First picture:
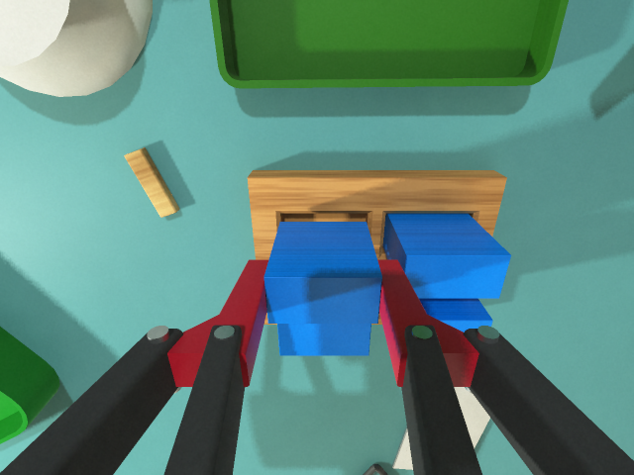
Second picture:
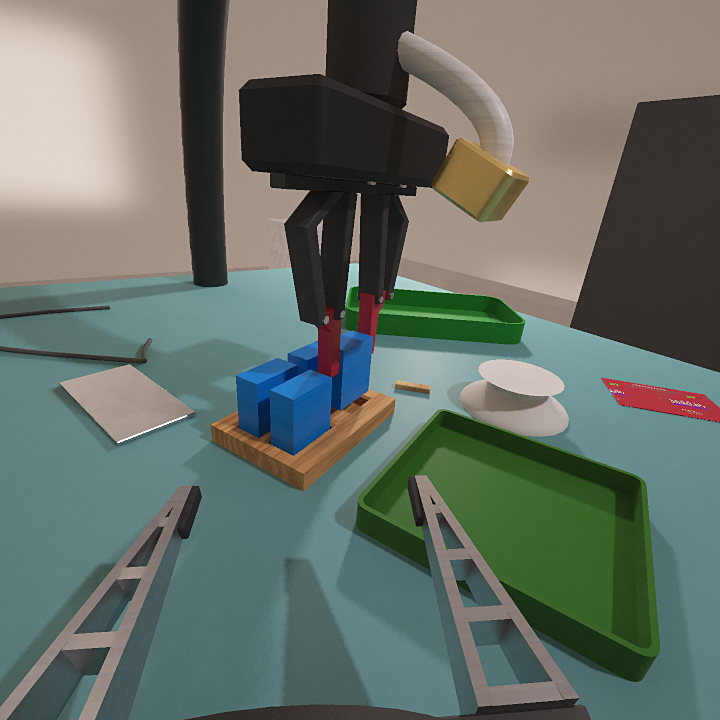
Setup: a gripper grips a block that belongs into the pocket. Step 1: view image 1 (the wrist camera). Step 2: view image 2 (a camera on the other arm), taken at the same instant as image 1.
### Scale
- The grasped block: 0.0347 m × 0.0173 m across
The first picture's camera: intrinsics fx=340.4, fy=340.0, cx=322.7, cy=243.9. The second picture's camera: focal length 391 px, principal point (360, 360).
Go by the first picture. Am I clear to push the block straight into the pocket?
Yes. It's lined up and straight, so push it straight in.
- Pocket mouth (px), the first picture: (324, 235)
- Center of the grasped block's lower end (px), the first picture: (323, 240)
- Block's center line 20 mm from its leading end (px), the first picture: (323, 264)
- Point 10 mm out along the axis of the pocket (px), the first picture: (324, 246)
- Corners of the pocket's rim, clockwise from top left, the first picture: (279, 214), (368, 214), (365, 255), (282, 255)
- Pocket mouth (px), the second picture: (343, 403)
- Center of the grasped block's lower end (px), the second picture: (344, 396)
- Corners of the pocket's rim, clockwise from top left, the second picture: (315, 409), (346, 389), (368, 398), (339, 419)
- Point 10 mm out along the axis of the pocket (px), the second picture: (344, 391)
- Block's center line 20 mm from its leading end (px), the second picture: (346, 370)
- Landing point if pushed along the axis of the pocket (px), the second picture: (344, 403)
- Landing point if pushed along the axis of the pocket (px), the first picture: (323, 234)
